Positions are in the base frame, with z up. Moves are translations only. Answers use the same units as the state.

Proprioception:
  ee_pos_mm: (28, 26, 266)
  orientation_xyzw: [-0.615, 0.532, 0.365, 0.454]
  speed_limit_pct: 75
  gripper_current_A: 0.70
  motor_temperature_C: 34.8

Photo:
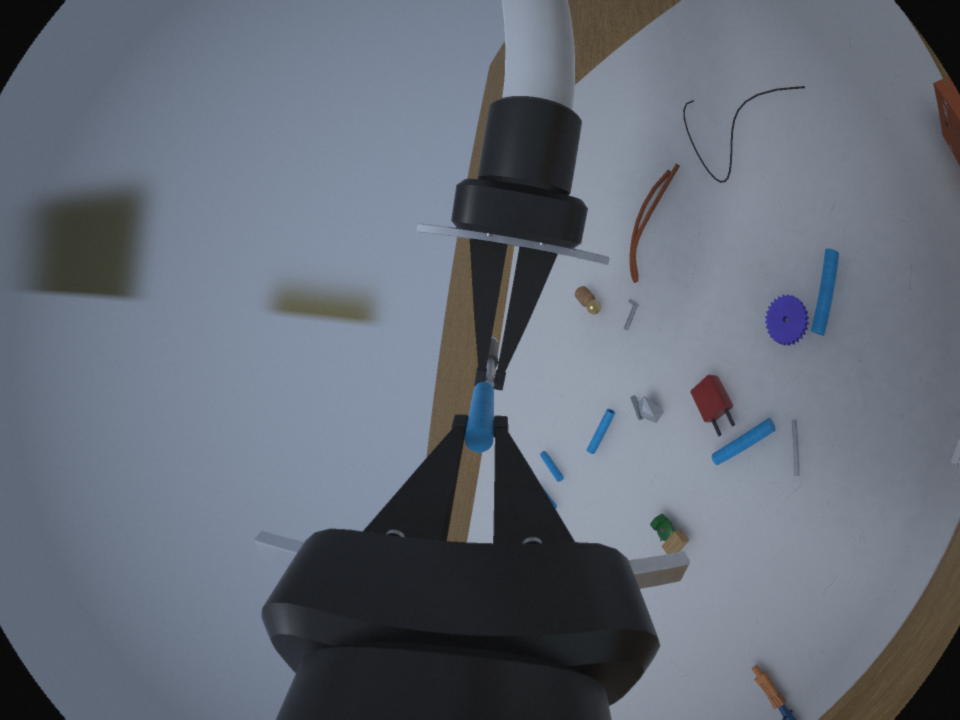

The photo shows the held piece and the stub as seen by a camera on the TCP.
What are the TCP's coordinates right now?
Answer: (28, 26, 266)
